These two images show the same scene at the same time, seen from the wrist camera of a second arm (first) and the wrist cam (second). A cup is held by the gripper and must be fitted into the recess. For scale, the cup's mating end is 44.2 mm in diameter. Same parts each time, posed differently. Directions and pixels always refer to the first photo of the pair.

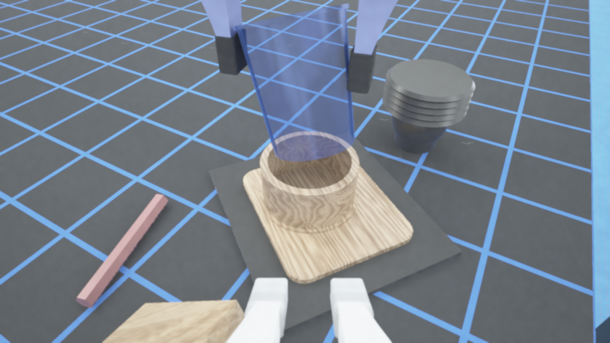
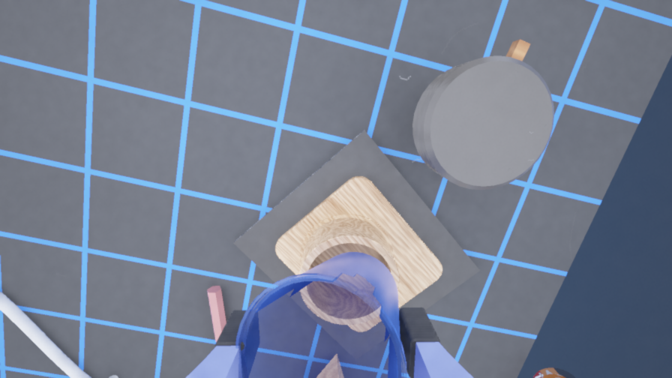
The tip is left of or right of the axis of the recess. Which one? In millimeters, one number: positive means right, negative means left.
2.5
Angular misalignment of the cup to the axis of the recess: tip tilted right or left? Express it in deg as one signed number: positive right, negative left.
11
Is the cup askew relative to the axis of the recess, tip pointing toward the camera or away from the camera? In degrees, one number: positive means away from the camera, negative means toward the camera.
-19
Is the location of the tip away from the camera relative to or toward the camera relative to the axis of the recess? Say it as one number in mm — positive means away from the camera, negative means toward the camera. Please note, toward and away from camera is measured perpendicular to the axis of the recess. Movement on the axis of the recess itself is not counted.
-0.8
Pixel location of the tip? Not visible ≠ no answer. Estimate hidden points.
[314, 145]
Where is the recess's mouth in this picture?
[309, 159]

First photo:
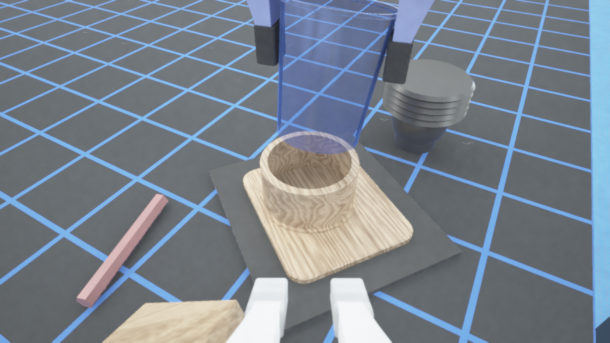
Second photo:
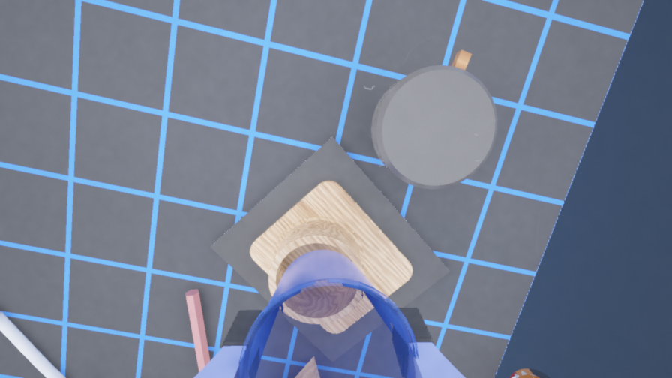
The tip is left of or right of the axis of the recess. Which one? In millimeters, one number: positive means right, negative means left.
4.1
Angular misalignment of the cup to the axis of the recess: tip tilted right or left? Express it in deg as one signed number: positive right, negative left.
-7
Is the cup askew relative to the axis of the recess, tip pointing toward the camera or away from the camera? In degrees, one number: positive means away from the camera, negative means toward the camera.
-10
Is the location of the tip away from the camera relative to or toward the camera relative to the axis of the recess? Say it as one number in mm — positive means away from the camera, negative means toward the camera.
2.6
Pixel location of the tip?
[317, 133]
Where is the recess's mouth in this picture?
[309, 159]

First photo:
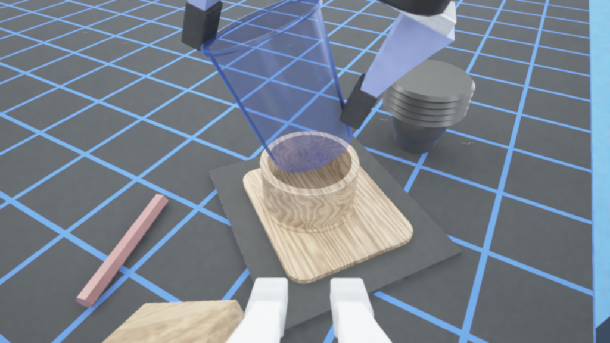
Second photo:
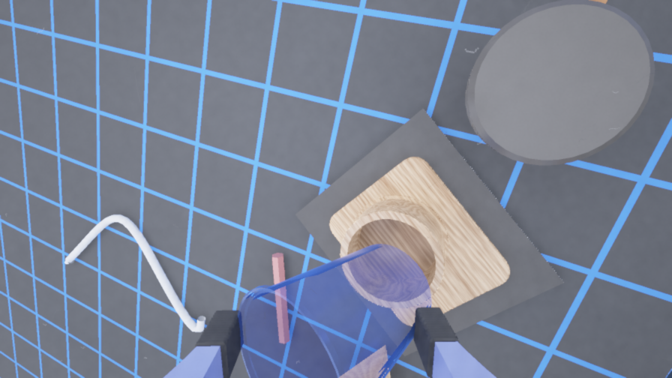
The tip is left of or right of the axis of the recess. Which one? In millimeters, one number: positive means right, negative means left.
1.1
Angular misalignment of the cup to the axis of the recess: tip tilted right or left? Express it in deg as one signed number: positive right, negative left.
21
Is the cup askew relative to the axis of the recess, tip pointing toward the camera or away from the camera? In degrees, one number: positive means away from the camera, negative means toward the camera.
-6
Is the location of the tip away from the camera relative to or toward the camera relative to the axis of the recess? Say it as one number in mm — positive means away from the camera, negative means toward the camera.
-6.7
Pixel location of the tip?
[311, 145]
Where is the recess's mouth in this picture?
[309, 159]

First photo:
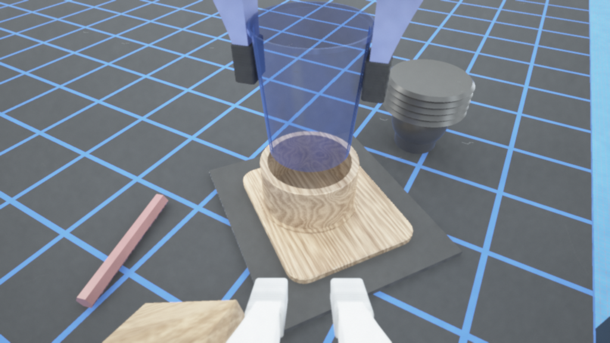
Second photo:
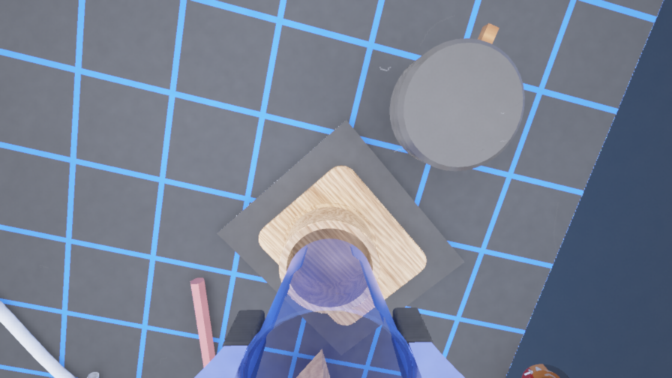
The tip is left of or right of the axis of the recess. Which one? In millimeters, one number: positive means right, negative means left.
0.0
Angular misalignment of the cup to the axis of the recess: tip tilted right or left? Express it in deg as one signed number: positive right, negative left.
0
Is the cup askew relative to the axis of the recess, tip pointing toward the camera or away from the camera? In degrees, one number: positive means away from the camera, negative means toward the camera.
0
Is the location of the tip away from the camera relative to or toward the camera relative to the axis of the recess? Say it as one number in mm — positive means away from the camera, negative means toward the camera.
0.0
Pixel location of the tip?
[309, 145]
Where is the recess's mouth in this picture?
[309, 159]
